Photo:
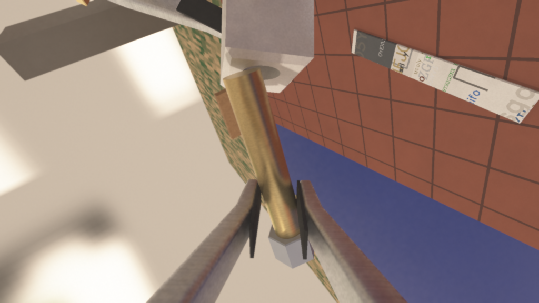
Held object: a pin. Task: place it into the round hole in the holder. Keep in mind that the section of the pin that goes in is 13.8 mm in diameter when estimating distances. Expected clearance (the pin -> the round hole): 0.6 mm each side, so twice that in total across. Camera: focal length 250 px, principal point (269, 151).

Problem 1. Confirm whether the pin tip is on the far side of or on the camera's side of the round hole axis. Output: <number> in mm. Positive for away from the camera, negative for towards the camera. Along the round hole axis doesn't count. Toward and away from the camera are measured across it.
-10.5
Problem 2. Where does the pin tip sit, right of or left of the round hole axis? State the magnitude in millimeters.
7.4 mm left
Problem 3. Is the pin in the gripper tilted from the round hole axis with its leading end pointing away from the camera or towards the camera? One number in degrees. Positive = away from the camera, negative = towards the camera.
-28
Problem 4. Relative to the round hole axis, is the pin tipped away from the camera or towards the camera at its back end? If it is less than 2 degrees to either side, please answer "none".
Away
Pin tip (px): (241, 73)
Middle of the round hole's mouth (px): (261, 73)
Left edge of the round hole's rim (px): (242, 72)
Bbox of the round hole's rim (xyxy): [242, 65, 280, 79]
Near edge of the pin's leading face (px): (243, 75)
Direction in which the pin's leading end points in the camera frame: [-0.26, -0.87, -0.42]
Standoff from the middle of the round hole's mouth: 4.4 mm
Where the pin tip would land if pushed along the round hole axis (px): (241, 61)
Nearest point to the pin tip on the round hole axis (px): (261, 84)
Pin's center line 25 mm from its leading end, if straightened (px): (240, 144)
